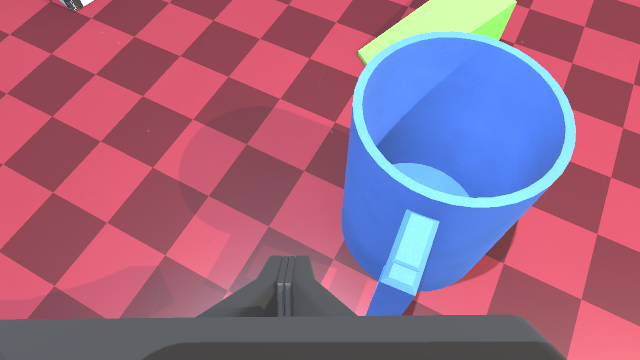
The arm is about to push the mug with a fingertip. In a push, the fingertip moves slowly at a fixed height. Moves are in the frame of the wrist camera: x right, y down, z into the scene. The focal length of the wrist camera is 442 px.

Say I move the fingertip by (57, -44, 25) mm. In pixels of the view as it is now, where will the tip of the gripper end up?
(439, 155)

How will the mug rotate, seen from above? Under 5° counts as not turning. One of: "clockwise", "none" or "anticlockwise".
none
